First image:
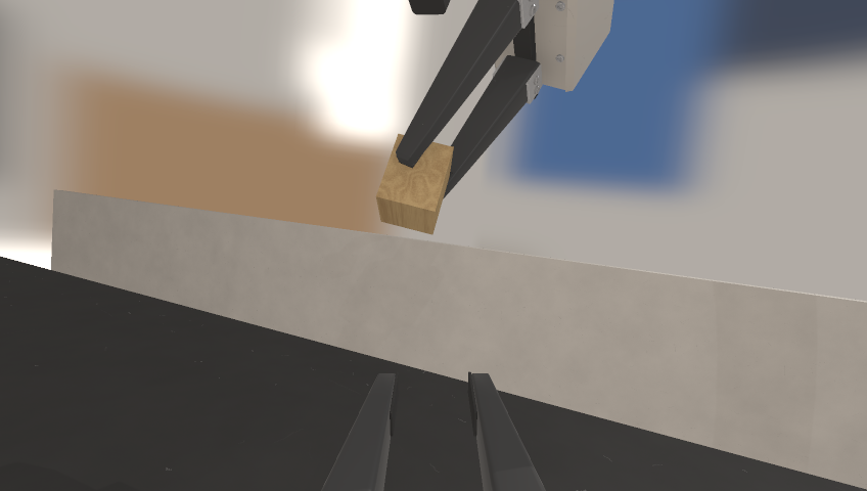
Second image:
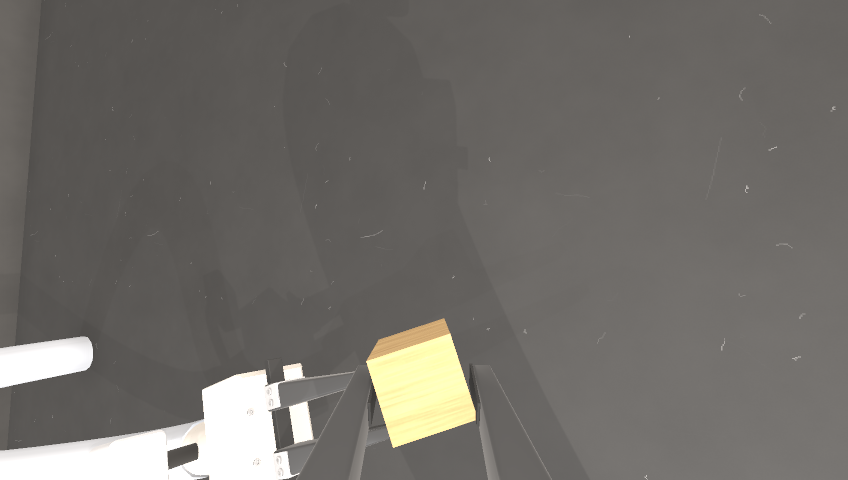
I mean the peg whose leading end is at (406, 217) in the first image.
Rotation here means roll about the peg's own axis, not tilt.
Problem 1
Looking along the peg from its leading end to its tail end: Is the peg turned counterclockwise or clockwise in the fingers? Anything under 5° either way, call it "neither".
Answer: Clockwise

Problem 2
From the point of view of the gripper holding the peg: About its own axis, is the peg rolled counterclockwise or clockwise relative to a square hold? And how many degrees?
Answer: Counterclockwise, 18°

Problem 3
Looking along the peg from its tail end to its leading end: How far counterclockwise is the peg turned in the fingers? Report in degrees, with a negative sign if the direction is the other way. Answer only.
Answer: 18

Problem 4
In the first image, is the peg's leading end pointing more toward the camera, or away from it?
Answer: Toward

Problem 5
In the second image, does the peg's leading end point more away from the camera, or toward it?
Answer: Away

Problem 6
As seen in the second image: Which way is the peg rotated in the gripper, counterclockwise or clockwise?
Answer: Counterclockwise
